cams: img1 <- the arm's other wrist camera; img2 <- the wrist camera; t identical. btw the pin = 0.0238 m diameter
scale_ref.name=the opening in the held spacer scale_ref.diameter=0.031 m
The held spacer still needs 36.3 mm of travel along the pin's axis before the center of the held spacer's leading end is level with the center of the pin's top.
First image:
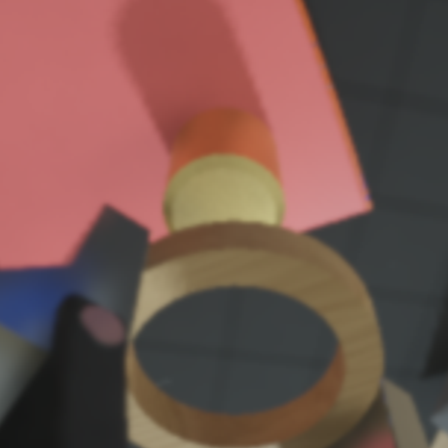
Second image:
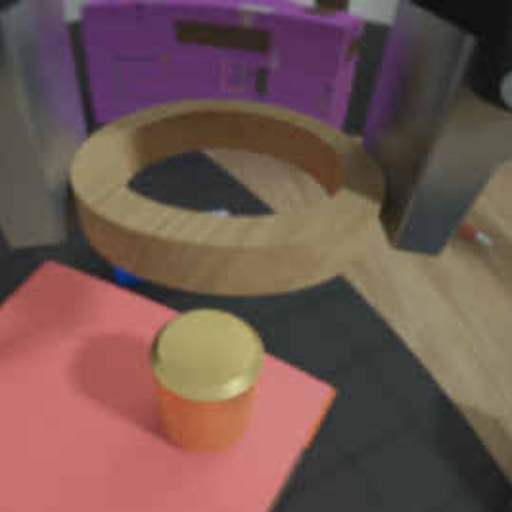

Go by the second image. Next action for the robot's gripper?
It's lined up and straight, so guide it straight on.
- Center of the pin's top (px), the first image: (223, 215)
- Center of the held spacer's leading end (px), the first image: (235, 341)
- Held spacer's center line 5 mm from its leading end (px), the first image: (235, 364)
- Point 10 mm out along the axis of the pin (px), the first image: (223, 242)
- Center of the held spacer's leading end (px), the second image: (227, 196)
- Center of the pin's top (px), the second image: (206, 346)
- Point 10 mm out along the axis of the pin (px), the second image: (207, 314)
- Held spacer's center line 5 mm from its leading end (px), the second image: (228, 167)
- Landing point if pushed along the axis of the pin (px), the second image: (217, 345)
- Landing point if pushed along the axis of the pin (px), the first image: (234, 221)
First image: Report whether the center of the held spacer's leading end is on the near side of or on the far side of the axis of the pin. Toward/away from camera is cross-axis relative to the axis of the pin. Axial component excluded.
Far side
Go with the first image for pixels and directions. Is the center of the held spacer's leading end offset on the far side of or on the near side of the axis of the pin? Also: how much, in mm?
1.2 mm to the far side
